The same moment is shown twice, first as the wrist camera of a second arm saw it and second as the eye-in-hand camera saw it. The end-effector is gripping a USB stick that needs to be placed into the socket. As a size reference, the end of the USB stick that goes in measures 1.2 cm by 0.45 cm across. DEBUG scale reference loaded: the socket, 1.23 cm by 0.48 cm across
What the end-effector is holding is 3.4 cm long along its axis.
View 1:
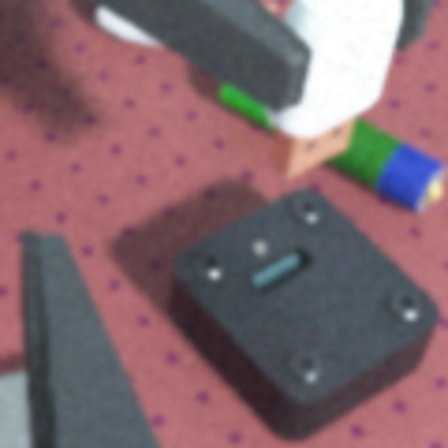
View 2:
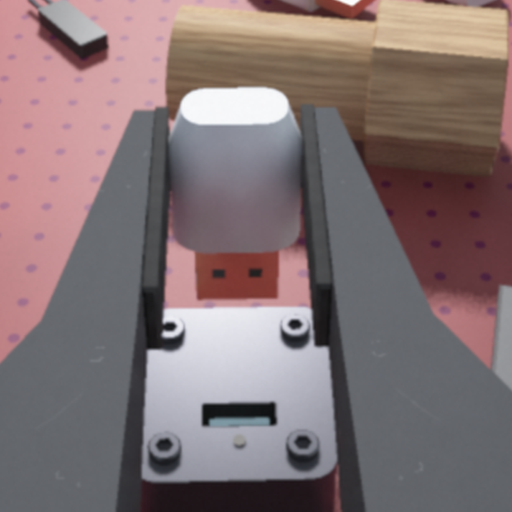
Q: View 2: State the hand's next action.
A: It's lined up and straight, so push it straight in.
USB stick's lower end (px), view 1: (307, 155)
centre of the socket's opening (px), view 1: (279, 269)
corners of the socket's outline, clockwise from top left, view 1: (242, 275), (298, 244), (316, 262), (260, 294)
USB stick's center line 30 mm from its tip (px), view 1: (342, 9)
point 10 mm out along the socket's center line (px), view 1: (288, 232)
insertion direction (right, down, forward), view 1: [0.01, 0.64, 0.77]
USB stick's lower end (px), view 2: (237, 289)
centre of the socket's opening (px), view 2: (239, 414)
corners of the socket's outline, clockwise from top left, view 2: (201, 403), (276, 401), (277, 425), (201, 427)
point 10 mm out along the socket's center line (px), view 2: (238, 374)
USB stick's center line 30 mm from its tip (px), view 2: (235, 131)
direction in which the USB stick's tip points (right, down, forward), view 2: [0.00, 0.80, 0.59]
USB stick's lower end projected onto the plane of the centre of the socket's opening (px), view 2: (239, 414)
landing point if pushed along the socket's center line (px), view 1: (279, 269)
